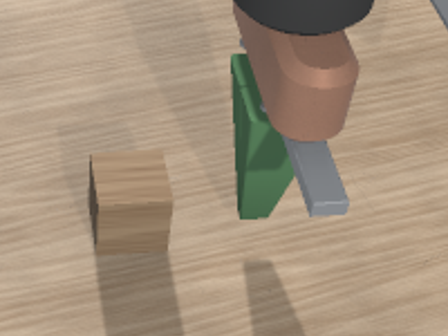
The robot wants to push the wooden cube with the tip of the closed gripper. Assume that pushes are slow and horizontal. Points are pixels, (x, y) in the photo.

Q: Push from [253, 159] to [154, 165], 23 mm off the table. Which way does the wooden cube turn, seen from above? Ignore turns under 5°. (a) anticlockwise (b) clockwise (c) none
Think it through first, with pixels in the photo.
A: In the photo, it goes mostly left.
The center of mass is at [129, 202]. Projected to the push's height, it's at [130, 187].
The push's line passes above the center of mass.
Pushing left, above the center of mass, turns it counterclockwise.
Answer: a
